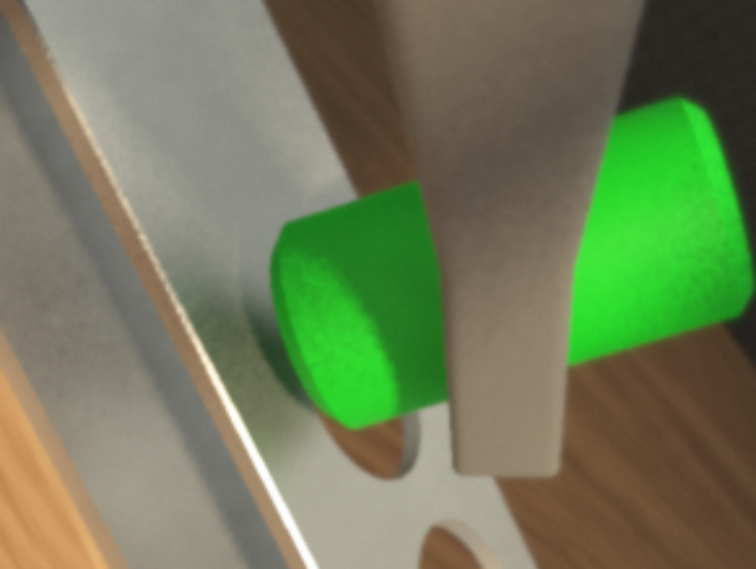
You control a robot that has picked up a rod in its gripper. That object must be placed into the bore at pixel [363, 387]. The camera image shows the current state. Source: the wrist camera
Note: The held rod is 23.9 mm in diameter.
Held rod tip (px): (308, 330)
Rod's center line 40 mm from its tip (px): (657, 223)
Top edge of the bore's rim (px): (320, 297)
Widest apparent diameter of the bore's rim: 198 px
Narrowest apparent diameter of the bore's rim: 98 px
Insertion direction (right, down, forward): [-0.86, 0.35, 0.38]
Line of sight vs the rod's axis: 74.1°
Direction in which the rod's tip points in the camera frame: [-0.95, 0.28, 0.11]
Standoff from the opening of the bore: 5.2 mm
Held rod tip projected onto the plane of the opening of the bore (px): (272, 347)
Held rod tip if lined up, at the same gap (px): (397, 372)
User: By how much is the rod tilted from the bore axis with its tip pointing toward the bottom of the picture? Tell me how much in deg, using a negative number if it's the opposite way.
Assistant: -7.5
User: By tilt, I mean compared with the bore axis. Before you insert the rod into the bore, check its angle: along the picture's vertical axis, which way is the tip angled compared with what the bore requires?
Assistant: Up
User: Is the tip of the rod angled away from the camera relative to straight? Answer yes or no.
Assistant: no
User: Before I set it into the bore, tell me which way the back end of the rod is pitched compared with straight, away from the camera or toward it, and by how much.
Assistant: Away from the camera by 15.0°
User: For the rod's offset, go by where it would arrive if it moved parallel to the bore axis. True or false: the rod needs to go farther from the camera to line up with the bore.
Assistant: True
